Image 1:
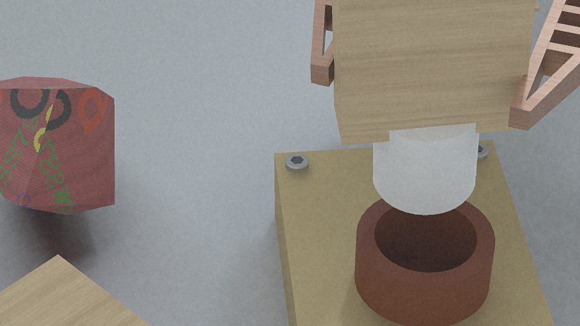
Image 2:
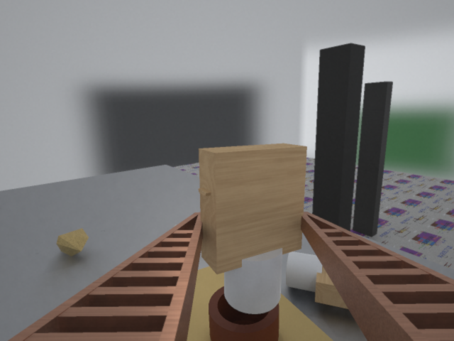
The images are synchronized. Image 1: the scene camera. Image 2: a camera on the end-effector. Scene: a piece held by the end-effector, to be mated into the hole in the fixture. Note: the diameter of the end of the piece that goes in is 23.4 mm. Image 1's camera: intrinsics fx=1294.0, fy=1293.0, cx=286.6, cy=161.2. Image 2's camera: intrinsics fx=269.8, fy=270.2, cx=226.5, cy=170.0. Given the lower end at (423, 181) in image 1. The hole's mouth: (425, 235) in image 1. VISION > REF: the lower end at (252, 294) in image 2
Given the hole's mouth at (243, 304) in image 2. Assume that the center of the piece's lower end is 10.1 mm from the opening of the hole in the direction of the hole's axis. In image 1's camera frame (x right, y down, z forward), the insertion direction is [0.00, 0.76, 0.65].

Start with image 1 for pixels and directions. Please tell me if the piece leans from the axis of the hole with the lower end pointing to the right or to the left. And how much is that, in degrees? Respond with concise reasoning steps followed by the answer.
Lower end at (423, 181)
30 mm back along its center line: (428, 77)
If it were straight, that would be at (433, 76)
The difference has a component of 4.8 px to the left
At about 4.71 px/mm, that's 4.8 / 4.71 = 1.0 mm
Its upper end leans asin(1.0 / 30) = 2° that way, so its lower end points to the right
Final answer: right, 2 degrees

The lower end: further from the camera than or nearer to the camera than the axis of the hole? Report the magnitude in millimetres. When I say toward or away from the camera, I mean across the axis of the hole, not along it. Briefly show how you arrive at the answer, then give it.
Image 1: lower end at (423, 181), hole at (425, 235)
Image 2: lower end at (252, 294), hole at (243, 304)
Let g be the gap along the axis, d the offset away from image 1's camera, and s the offset to the right in image 1
s ≈ -1.5 mm
In image 1 it looks 12.4 mm out along the axis: 0.72 g + 0.69 d = 12.4
In image 2 it looks 3.5 mm out along the axis: 0.77 g - 0.61 d - 0.19 s = 3.5
Solving: g = 10.1 mm, d = 7.5 mm
Final answer: further, 7.5 mm

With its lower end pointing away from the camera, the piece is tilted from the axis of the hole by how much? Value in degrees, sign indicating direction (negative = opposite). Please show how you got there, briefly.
If it were straight, the piece would be seen about 49° from end-on
It's seen about 47° from end-on
Its upper end leans 49 - 47 = 2° nearer to the camera, so its lower end points further from the camera
Final answer: 2

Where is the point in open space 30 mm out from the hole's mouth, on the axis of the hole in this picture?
(435, 134)

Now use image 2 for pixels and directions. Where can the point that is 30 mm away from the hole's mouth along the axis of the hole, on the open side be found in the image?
(242, 243)

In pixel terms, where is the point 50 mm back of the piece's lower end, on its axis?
(254, 178)

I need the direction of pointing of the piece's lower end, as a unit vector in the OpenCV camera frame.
[0.00, 0.98, 0.20]

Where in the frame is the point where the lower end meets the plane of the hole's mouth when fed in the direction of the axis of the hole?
(252, 315)

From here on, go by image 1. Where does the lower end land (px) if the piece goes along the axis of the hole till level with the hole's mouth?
(420, 213)

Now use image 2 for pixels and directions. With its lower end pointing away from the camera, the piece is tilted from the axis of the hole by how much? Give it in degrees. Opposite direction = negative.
-2

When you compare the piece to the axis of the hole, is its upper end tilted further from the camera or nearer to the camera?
further
